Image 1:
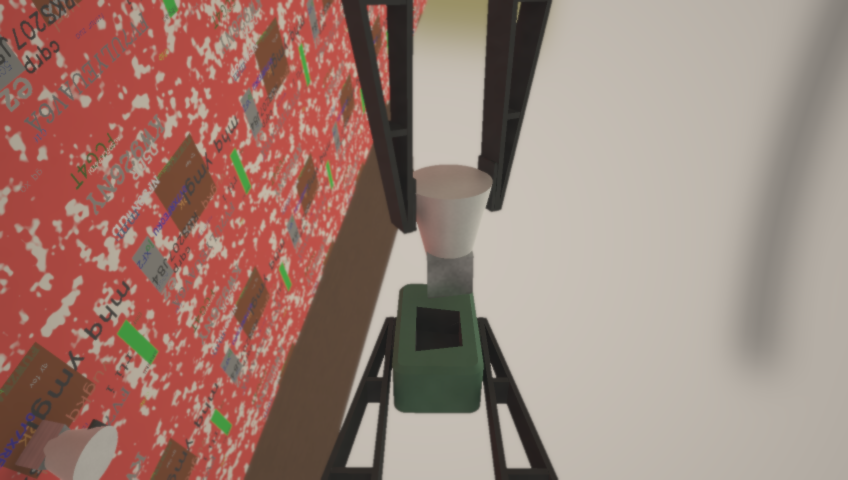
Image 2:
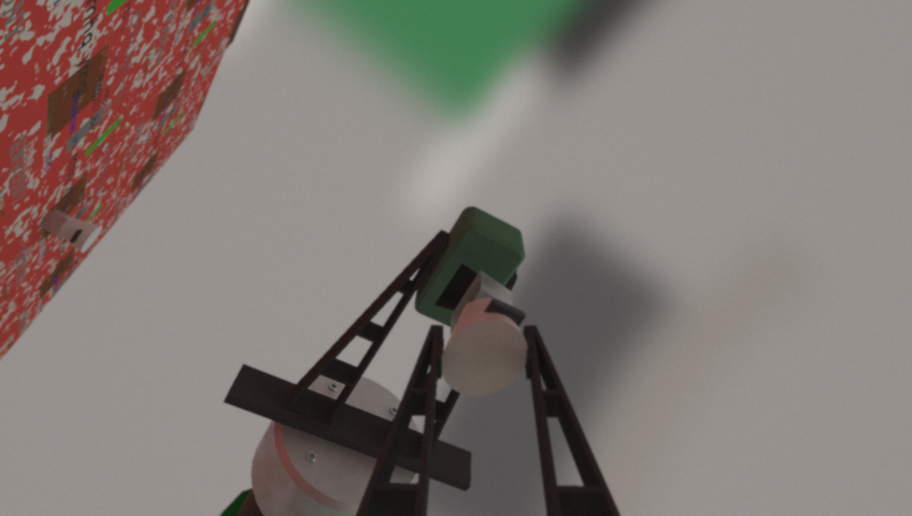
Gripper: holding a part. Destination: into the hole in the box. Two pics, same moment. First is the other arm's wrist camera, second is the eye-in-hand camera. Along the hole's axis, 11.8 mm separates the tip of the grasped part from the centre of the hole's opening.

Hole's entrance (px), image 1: (438, 327)
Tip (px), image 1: (448, 280)
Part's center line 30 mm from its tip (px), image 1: (448, 186)
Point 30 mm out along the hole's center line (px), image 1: (440, 239)
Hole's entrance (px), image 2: (463, 292)
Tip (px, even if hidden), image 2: (482, 299)
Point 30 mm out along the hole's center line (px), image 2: (462, 346)
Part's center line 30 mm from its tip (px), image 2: (483, 355)
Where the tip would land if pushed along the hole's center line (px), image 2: (481, 280)
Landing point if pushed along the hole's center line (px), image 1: (447, 312)
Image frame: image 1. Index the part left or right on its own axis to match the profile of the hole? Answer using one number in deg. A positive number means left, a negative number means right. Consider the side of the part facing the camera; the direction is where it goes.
+1
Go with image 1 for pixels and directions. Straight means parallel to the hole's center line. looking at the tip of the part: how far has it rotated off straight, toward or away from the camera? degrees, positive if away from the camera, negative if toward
-2°
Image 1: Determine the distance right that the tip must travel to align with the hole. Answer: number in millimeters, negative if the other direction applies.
-2.7
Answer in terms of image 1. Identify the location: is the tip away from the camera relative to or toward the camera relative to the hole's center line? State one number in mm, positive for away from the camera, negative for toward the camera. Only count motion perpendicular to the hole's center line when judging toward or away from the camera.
+7.9
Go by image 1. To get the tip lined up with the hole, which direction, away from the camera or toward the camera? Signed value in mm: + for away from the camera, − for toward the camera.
-7.9
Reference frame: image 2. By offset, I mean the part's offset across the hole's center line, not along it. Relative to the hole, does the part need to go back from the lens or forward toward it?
Back from the lens, 5.2 mm.
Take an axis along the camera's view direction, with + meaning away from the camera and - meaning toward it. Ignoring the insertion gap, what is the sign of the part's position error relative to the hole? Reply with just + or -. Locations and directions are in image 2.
-
